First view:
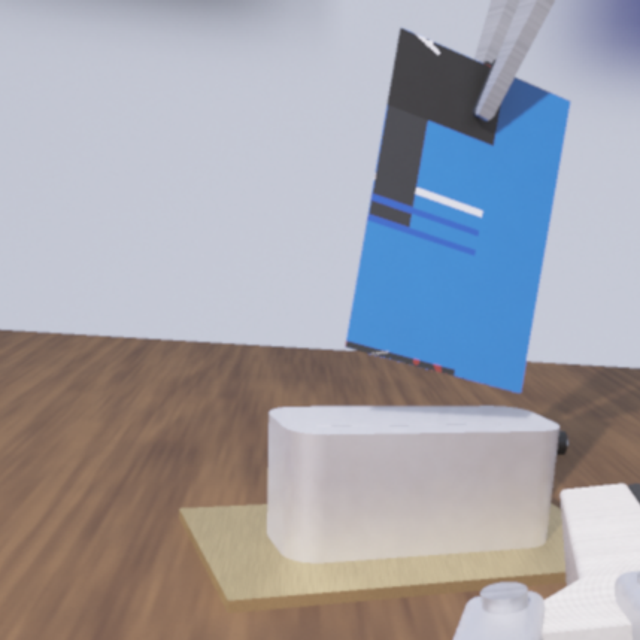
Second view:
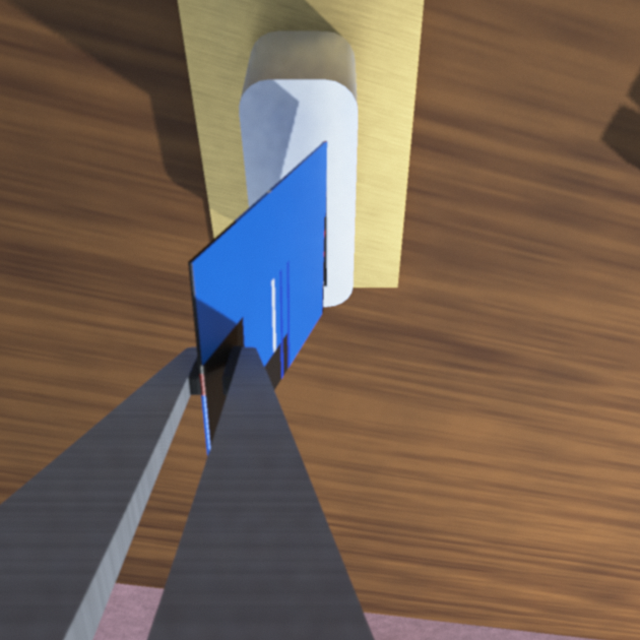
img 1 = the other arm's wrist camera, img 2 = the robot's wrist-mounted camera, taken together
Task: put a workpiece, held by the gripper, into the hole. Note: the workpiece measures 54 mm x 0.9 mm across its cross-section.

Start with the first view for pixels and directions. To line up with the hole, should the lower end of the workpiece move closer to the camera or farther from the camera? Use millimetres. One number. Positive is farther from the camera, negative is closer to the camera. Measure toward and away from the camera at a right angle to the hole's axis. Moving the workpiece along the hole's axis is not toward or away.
-2.3
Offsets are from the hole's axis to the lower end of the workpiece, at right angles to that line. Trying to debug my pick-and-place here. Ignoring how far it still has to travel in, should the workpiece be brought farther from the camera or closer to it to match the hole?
Closer
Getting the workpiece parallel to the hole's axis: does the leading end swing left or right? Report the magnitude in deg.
5.8° right
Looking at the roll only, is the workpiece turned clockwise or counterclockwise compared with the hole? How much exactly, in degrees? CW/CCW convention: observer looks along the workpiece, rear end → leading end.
0.2° counterclockwise
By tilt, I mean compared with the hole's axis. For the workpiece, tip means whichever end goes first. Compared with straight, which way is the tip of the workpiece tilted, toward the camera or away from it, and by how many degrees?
Toward the camera, 19.5°
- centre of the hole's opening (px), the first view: (412, 424)
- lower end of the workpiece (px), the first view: (436, 371)
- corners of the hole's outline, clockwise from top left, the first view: (321, 425), (495, 423), (497, 424), (322, 426)
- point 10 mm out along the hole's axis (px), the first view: (415, 389)
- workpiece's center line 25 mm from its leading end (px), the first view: (451, 282)
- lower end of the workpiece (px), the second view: (324, 232)
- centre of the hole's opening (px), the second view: (324, 220)
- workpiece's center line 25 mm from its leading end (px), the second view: (298, 265)
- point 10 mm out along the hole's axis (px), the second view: (324, 239)
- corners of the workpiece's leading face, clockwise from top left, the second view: (324, 145), (327, 145), (323, 307), (321, 306)
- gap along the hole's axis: 14.9 mm
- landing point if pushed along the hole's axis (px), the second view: (324, 204)
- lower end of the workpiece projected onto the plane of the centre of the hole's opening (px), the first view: (432, 424)
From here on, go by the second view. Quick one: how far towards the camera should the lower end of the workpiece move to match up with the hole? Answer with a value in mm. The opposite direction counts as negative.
-6.0
